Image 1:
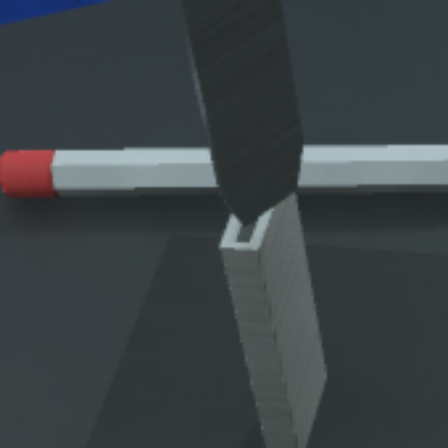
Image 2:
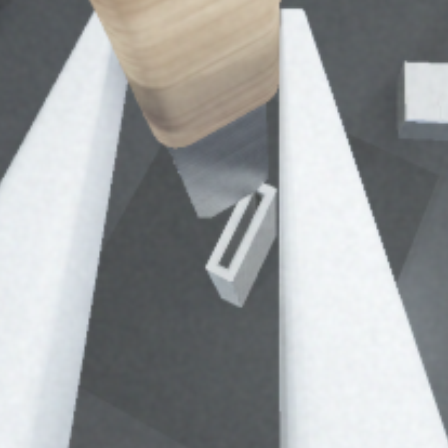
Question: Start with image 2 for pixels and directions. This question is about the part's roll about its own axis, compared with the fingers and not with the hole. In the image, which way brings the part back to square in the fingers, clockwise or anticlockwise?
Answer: clockwise
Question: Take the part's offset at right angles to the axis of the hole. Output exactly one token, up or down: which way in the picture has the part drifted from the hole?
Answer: up
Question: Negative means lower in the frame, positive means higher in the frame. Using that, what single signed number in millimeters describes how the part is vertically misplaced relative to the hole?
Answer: +5.3 mm
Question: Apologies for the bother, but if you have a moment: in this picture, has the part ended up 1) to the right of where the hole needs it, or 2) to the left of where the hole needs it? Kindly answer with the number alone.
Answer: 2
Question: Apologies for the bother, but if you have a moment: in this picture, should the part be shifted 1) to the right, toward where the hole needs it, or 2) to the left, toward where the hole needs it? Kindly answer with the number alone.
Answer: 1
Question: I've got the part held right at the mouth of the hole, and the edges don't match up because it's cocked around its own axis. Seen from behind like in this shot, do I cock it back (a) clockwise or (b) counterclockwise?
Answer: b
